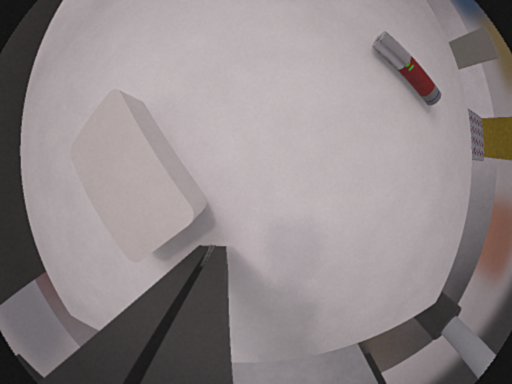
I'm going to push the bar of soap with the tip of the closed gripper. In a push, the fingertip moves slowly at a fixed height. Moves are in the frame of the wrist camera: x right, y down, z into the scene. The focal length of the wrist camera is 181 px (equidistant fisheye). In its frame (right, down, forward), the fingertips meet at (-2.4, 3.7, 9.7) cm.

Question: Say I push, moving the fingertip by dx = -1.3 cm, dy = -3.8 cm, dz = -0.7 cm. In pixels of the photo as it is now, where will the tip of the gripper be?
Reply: (185, 190)

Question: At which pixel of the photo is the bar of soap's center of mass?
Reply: (128, 175)

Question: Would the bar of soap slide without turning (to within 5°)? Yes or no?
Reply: No
